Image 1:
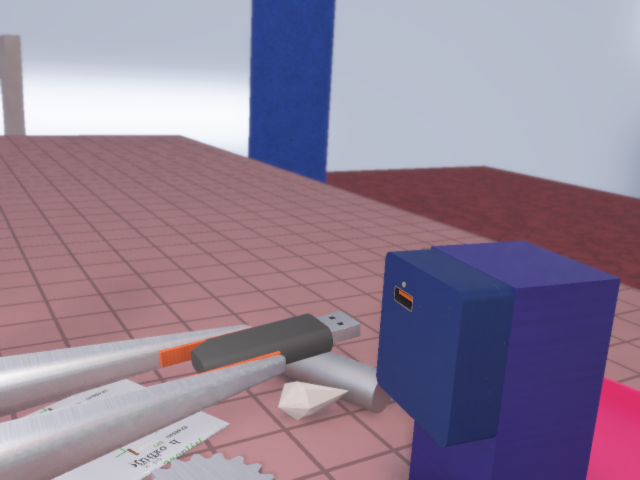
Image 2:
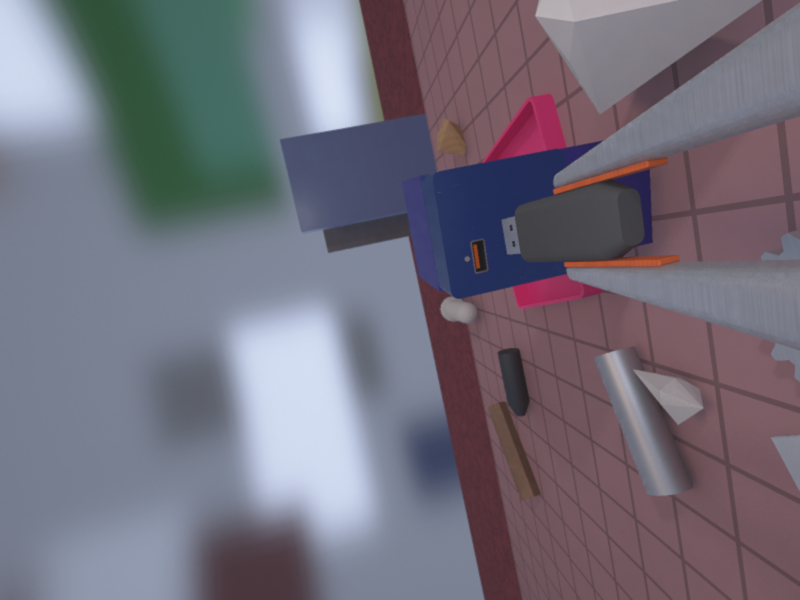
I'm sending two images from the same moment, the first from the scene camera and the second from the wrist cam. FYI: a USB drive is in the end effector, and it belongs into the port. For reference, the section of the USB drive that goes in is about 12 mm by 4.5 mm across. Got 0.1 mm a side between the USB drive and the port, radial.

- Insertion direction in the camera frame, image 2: [-0.17, -0.22, 0.96]
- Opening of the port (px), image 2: (479, 256)
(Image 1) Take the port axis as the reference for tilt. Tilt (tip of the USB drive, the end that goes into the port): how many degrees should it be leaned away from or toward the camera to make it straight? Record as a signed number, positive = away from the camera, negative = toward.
-5°
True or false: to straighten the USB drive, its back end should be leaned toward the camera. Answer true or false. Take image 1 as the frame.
false
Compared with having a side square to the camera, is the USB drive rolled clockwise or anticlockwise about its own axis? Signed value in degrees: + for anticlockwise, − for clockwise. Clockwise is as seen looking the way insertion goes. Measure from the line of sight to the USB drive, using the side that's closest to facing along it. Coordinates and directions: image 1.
-29
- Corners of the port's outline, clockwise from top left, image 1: (395, 286), (412, 297), (411, 310), (394, 299)
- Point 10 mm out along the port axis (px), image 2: (488, 259)
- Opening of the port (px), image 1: (403, 298)
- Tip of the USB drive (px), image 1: (351, 323)
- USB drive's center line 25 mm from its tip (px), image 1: (283, 341)
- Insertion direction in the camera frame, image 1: [0.92, -0.05, 0.38]
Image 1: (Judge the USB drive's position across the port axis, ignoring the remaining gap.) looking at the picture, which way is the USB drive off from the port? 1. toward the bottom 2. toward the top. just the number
1
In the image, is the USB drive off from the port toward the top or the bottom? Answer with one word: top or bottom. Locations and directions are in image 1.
bottom
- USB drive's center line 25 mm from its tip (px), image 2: (553, 229)
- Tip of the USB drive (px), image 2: (510, 236)
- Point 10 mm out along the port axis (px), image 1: (378, 300)
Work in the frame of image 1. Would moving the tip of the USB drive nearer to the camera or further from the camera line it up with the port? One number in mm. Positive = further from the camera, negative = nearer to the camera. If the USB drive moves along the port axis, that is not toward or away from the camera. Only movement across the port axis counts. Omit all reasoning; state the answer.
7
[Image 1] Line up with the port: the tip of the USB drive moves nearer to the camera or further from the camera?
Further
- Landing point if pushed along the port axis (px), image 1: (415, 316)
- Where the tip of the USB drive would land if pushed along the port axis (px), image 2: (483, 231)
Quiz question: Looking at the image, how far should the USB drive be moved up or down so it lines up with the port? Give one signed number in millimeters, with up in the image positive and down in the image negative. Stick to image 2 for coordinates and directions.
-10 mm
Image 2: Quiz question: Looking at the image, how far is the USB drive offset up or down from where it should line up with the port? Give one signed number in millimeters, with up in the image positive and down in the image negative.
+10 mm
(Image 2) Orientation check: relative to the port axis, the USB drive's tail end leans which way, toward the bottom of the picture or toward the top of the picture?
Up
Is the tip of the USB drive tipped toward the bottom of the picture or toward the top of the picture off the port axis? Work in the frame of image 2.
Down
